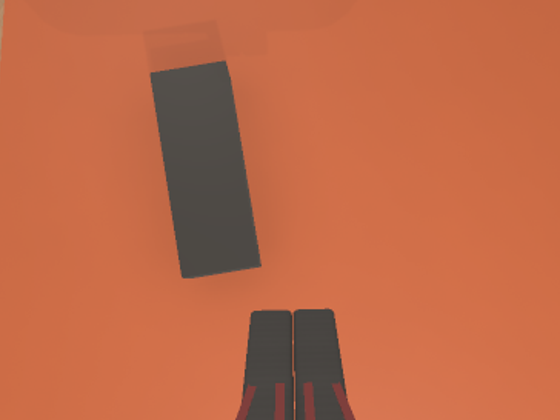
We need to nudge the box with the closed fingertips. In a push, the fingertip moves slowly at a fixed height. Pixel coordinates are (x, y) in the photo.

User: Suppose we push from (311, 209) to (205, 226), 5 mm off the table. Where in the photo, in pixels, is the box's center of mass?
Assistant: (207, 173)

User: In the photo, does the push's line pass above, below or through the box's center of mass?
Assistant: Below it

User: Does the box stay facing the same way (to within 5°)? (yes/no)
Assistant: no
